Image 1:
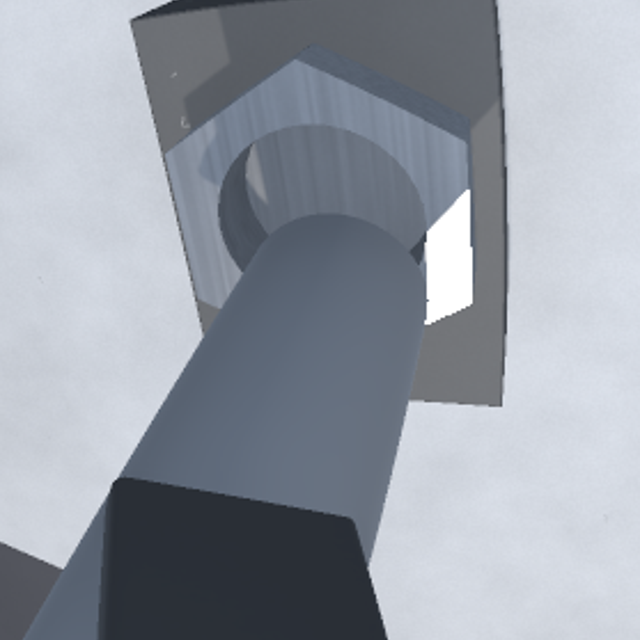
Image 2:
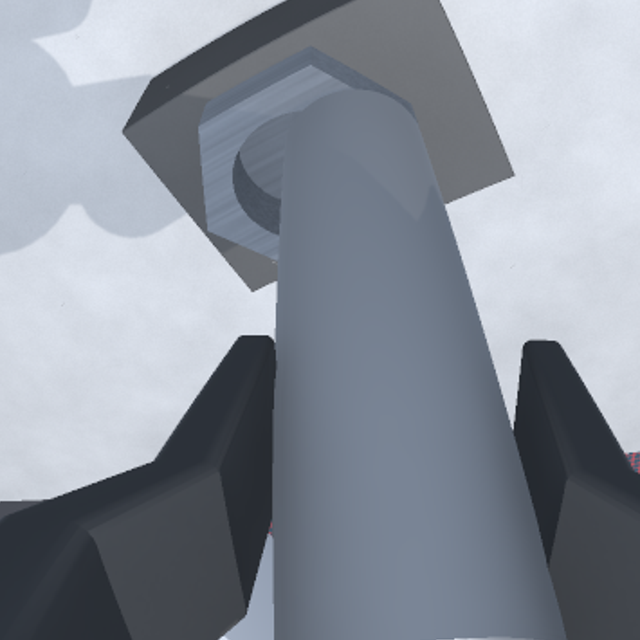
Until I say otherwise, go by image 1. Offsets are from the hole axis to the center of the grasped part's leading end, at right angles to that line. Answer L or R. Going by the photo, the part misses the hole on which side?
R
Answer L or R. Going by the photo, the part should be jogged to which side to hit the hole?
L
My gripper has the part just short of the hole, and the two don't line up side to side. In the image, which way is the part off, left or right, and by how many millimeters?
Right, 8 mm
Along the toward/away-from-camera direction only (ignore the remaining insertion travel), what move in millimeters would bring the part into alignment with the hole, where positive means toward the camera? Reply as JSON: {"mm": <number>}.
{"mm": 11}
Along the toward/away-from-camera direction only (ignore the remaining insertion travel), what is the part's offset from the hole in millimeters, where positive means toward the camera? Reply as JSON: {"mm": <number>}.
{"mm": -11}
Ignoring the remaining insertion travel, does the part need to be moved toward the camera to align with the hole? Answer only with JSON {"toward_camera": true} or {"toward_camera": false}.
{"toward_camera": true}
